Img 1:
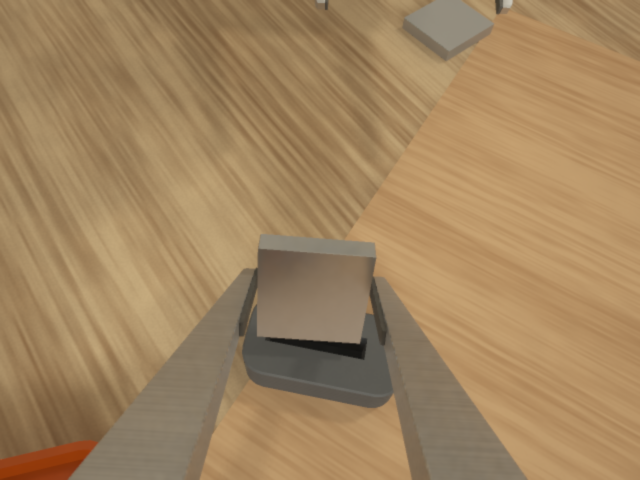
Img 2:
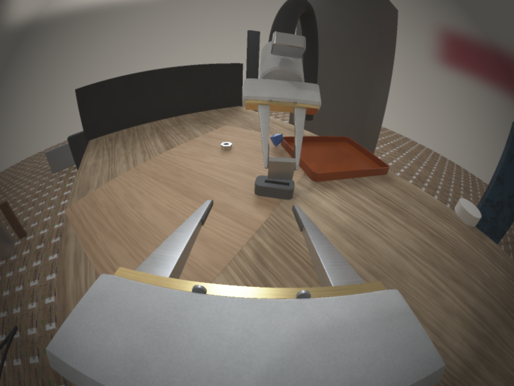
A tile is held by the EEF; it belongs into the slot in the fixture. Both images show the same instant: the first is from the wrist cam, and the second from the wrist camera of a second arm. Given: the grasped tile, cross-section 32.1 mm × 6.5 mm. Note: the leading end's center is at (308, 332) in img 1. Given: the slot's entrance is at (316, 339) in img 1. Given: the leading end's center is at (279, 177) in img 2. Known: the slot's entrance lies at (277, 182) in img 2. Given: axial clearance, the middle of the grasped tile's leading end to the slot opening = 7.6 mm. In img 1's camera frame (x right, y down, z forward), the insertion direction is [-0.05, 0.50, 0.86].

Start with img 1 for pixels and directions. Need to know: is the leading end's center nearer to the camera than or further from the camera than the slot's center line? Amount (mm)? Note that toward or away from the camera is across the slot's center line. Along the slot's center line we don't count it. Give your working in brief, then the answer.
Img 1: leading end at (308, 332), slot at (316, 339)
Img 2: leading end at (279, 177), slot at (277, 182)
Let g be the gap along the axis, d the offset away from img 1's camera, and s the offset to the right in img 1
s ≈ -2.7 mm
In img 1 it looks 1.8 mm out along the axis: 0.33 g + 0.94 d + 0.02 s = 1.8
In img 2 it looks 6.8 mm out along the axis: 0.84 g - 0.54 d - 0.02 s = 6.8
Solving: g = 7.6 mm, d = -0.7 mm
Answer: 0.7 mm nearer

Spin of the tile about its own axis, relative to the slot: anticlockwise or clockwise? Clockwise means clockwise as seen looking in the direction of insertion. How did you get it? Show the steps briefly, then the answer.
Across its leading end, its midline runs from (258, 328) to (359, 335)
Matched to the slot, that would run from (259, 323) to (359, 341)
So it's rolled about 8° anticlockwise
Answer: Anticlockwise

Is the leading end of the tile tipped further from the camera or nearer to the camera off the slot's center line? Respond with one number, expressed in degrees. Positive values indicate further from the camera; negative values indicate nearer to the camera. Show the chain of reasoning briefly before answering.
Leading end at (308, 332)
30 mm back along its center line: (316, 260)
If it were straight, that would be at (312, 293)
The difference has a component of 36.6 px further from the camera
At about 3.29 px/mm, that's 36.6 / 3.29 = 11.1 mm
Its top leans asin(11.1 / 30) = 22° that way, so its leading end points nearer to the camera
Answer: -22
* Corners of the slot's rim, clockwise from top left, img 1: (270, 319), (367, 338), (364, 359), (264, 340)
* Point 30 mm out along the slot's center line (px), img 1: (321, 303)
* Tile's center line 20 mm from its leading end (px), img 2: (281, 168)
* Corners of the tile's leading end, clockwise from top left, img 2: (267, 175), (291, 176), (292, 180), (267, 179)
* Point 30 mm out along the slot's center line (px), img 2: (279, 162)
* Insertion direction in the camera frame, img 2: [-0.03, 0.82, 0.58]
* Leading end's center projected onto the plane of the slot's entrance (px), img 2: (279, 182)
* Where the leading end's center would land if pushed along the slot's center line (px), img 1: (308, 340)
